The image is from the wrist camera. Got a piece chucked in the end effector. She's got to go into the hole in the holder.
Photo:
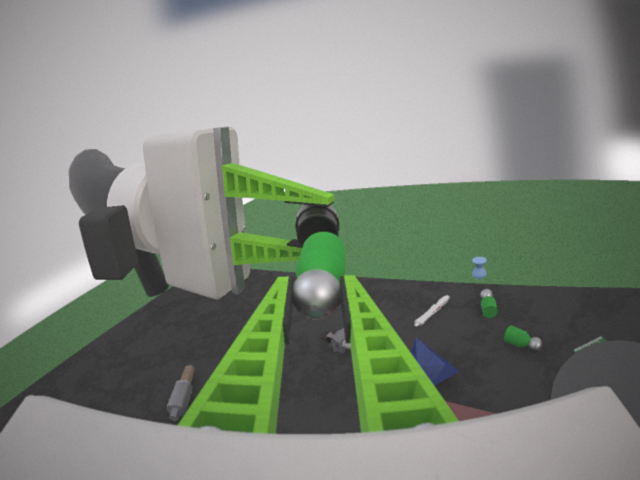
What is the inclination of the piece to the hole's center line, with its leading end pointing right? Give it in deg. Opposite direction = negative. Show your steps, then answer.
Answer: Leading end at (324, 251)
30 mm back along its center line: (318, 283)
If it were straight, that would be at (326, 283)
The difference has a component of 7.9 px left
At about 2.67 px/mm, that's 7.9 / 2.67 = 3.0 mm
Its rear end leans asin(3.0 / 30) = 6° that way, so its leading end points right
Answer: 6

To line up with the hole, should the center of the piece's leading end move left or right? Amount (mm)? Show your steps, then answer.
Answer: Leading end at (324, 251), hole at (317, 234)
Gap along the axis ≈ 27.9 mm
Pushed straight in, it lands at (322, 231)
Its miss has a component of 5.1 px right
Scale that way ≈ 1.86 px/mm
Offset = 5.1 / 1.86 = 2.7 mm
Answer: Left, 2.7 mm

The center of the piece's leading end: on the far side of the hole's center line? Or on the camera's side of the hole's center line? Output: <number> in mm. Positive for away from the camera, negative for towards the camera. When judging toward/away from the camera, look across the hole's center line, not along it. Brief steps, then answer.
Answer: Leading end at (324, 251), hole at (317, 234)
Gap along the axis ≈ 27.9 mm
Pushed straight in, it lands at (322, 231)
Its miss has a component of 3.1 px towards the camera
Scale that way ≈ 1.75 px/mm
Offset = 3.1 / 1.75 = 1.8 mm
Answer: -1.8

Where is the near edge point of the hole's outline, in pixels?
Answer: (316, 216)

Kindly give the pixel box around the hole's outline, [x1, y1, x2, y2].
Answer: [299, 216, 336, 251]

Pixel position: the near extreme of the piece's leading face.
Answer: (323, 232)

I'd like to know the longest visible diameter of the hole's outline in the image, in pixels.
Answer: 37 px

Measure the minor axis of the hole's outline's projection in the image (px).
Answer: 35 px

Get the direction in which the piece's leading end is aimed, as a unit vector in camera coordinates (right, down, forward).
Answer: [0.11, -0.38, 0.92]

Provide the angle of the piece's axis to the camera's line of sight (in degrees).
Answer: 24 degrees
